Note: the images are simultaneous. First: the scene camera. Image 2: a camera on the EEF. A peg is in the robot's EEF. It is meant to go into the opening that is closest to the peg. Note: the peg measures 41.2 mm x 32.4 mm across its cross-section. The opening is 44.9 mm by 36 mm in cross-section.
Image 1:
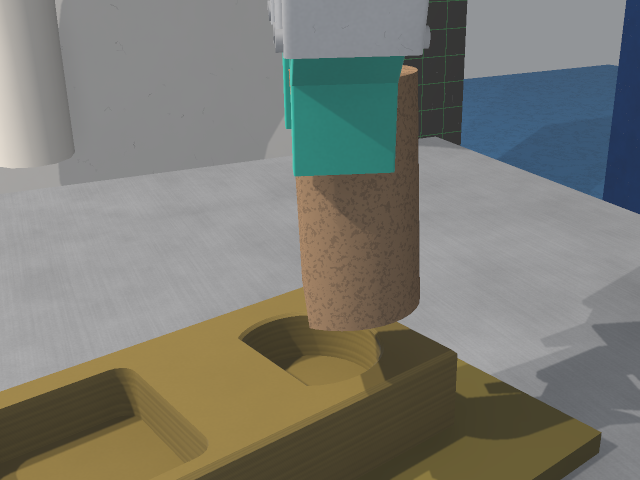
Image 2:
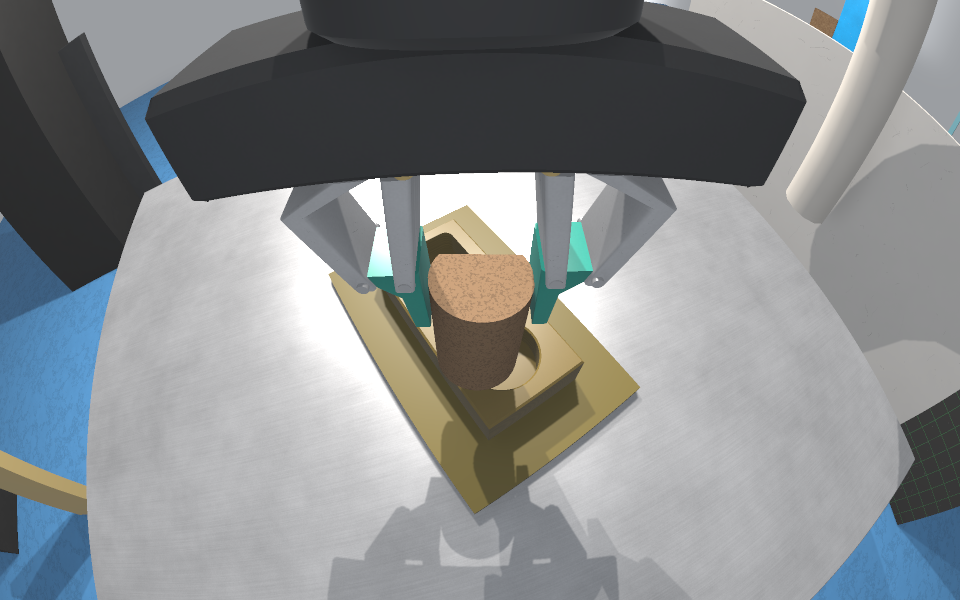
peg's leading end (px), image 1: [346, 299]
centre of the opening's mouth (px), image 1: [308, 345]
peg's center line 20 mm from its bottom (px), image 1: [343, 232]
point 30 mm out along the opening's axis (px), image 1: [305, 256]
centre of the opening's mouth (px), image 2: [501, 353]
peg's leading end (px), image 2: [477, 353]
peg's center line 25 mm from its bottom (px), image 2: [478, 328]
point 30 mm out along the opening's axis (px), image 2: [503, 327]
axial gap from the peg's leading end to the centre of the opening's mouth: 2.20 cm
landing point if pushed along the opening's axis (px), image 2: [477, 370]
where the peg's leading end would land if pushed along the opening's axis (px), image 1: [347, 366]
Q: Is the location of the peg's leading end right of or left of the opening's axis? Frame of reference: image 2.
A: left
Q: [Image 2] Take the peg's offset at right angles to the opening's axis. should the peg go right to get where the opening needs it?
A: yes
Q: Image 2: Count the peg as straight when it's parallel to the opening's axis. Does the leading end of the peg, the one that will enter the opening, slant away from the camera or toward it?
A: toward
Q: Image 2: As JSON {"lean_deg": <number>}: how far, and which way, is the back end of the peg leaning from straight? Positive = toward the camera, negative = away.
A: {"lean_deg": -2}
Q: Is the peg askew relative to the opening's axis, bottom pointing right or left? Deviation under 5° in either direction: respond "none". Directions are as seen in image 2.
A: none
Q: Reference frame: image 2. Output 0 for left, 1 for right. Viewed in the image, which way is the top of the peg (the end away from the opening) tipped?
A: 1
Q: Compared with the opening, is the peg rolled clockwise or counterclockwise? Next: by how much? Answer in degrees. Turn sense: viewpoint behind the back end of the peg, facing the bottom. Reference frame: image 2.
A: 33° clockwise
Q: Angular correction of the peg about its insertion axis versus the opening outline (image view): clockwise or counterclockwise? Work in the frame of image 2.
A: counterclockwise
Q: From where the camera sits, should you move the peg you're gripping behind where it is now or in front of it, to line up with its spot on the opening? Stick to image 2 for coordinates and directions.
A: Behind
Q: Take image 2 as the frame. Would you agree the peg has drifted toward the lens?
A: Yes
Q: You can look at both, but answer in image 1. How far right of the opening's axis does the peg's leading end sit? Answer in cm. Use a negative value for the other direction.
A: +1.16
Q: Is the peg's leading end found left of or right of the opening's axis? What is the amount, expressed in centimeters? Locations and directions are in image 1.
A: 1.16 cm right
